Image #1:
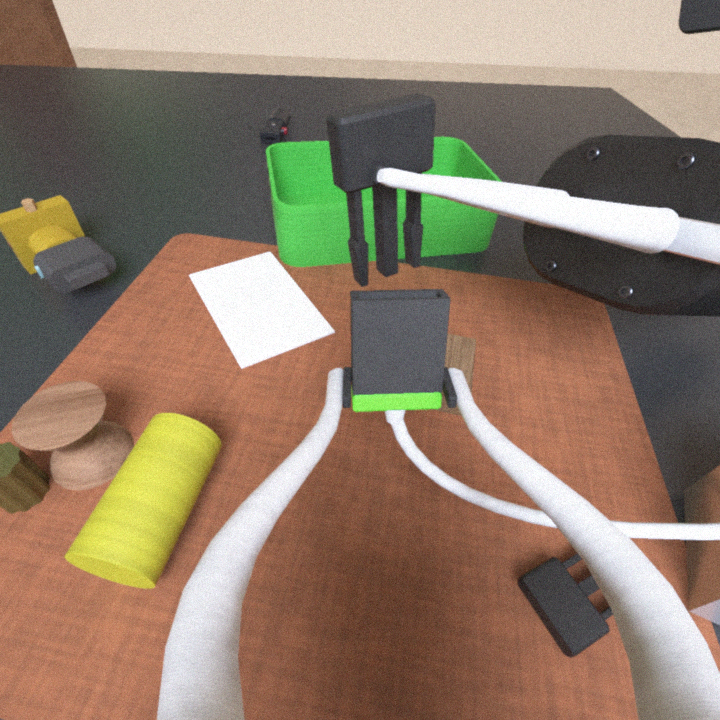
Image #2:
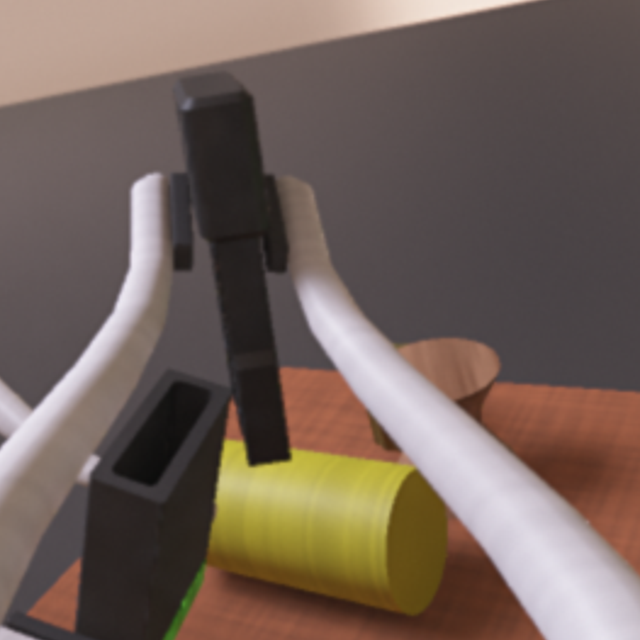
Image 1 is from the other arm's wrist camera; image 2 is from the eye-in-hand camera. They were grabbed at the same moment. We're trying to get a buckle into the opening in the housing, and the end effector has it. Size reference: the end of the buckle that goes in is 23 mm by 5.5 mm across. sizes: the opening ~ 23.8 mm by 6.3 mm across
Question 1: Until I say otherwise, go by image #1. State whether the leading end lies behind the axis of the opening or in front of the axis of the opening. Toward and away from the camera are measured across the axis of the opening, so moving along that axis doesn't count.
Behind
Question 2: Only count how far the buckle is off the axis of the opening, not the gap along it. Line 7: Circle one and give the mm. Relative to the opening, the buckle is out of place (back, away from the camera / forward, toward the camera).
Back, away from the camera, 11.8 mm
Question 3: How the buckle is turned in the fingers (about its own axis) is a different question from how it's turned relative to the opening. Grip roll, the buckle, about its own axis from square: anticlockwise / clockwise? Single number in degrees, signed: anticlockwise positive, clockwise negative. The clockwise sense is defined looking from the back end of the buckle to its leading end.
0
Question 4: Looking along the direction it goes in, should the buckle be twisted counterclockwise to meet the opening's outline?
No.
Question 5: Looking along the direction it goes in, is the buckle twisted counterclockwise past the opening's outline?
Yes.
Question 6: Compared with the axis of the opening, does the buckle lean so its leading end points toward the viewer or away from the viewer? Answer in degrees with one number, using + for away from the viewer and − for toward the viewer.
+19
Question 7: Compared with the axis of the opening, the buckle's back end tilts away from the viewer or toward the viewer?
Toward
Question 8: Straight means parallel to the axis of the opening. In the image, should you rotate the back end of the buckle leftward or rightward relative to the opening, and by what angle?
Rightward, 3°
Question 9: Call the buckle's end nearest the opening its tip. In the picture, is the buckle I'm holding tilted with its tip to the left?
No
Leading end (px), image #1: (387, 272)
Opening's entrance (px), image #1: (399, 294)
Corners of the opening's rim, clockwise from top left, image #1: (357, 292), (437, 290), (442, 296), (358, 298)
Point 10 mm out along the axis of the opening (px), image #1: (400, 259)
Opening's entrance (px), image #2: (165, 429)
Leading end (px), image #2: (260, 427)
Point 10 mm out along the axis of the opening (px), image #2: (173, 366)
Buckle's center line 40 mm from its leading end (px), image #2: (215, 130)
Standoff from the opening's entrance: 0.35 cm
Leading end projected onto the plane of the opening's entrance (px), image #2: (256, 450)
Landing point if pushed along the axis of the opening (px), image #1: (387, 283)
